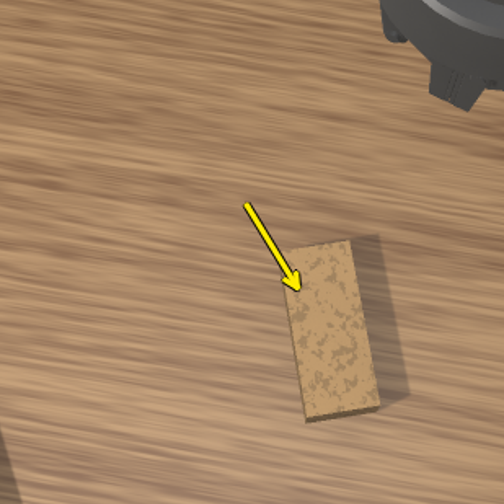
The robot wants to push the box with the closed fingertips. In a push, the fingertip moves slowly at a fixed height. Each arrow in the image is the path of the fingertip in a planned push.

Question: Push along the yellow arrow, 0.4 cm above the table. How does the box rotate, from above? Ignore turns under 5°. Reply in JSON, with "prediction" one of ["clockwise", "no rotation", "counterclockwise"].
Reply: {"prediction": "no rotation"}
